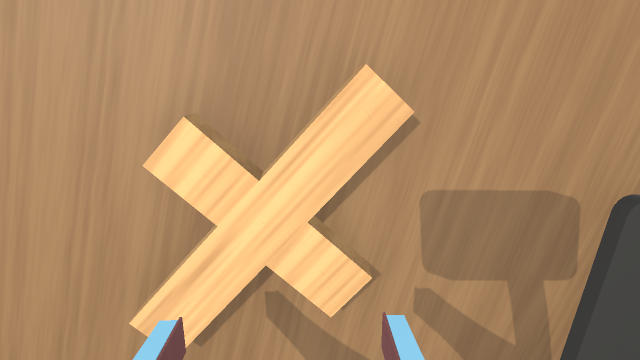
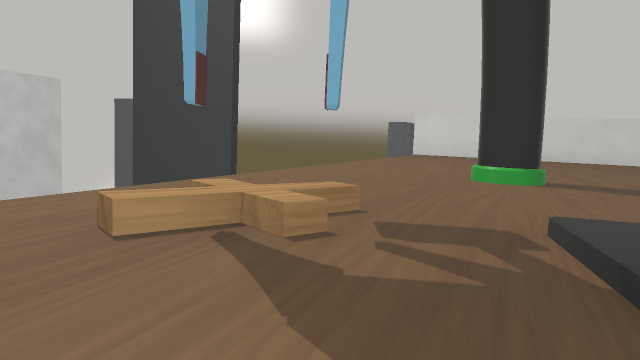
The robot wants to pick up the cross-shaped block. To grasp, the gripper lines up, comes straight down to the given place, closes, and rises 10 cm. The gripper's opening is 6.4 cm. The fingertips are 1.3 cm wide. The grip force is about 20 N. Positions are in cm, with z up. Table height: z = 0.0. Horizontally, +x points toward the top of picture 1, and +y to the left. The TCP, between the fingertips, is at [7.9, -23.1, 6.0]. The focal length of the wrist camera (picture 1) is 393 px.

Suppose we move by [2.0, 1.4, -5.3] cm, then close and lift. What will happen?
It's held firmly, and lifts cleanly.
